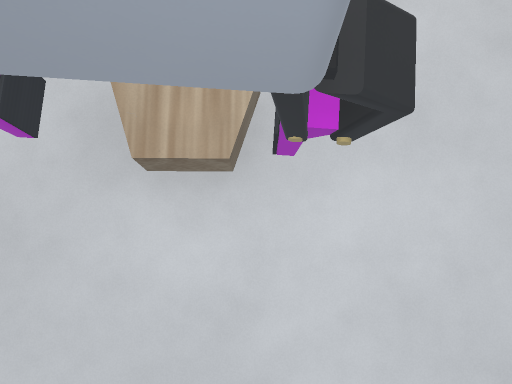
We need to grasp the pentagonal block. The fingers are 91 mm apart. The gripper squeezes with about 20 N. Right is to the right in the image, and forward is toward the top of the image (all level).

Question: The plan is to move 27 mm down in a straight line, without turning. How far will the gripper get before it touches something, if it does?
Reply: All the way
